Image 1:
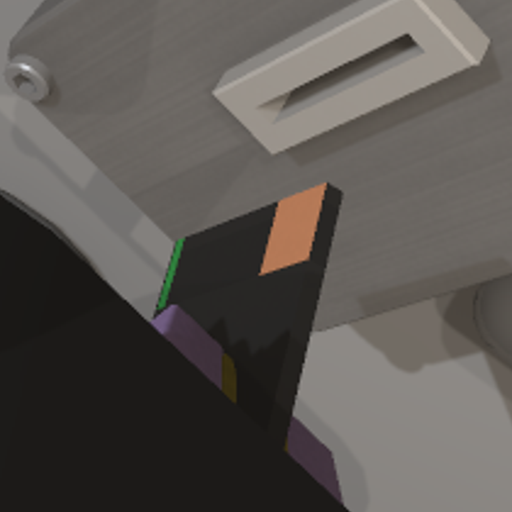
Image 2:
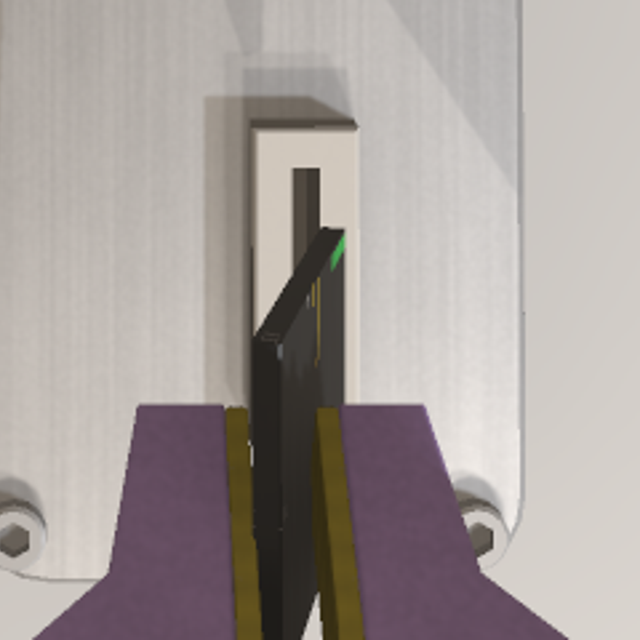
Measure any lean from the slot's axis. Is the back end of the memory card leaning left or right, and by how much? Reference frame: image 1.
Right, 13.4°

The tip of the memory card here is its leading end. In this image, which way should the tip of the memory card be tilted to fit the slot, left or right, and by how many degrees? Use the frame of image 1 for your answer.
Right, 13.4 degrees

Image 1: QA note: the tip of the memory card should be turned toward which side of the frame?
Right

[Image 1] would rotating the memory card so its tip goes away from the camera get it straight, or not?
yes

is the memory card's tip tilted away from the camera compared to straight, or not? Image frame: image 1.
no

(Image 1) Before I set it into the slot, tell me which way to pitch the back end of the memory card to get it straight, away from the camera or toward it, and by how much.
Toward the camera by 7.6°
